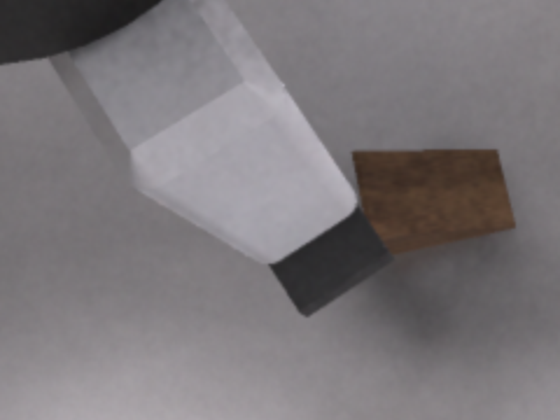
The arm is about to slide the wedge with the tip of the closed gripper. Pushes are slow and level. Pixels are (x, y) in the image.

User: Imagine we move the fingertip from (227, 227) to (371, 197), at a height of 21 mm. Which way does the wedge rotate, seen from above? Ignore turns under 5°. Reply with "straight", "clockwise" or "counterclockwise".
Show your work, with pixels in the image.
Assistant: In the image, it goes mostly right.
The center of mass is at (420, 199). Projected to the push's height, it's at (416, 187).
The push's line passes through the center of mass.
Pushing right, through the center of mass, slides it with almost no turn.
Answer: straight
